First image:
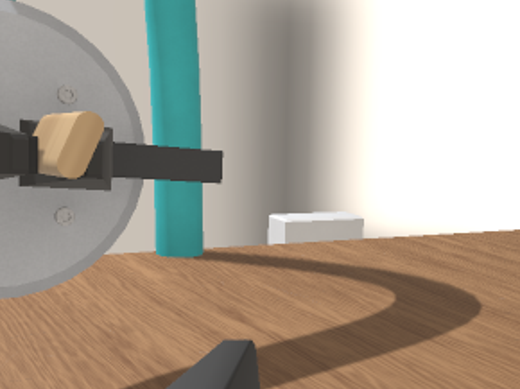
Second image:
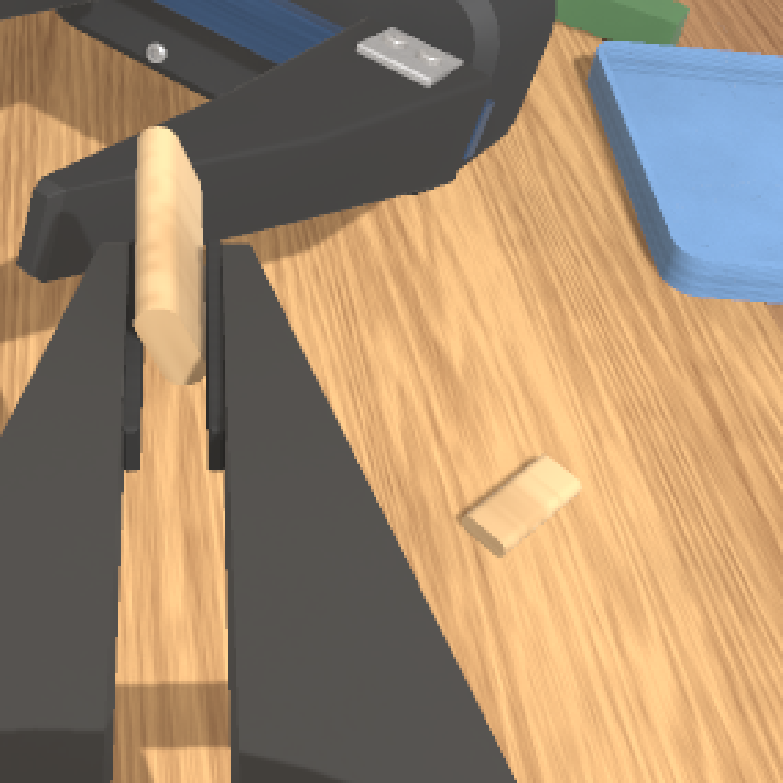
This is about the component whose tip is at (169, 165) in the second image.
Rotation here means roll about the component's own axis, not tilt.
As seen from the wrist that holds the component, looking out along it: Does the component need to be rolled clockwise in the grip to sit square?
Yes
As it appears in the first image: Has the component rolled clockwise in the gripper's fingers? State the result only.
Yes
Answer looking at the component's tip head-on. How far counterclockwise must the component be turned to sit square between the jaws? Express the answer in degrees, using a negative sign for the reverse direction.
+22
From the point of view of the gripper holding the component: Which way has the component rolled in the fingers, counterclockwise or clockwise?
Counterclockwise
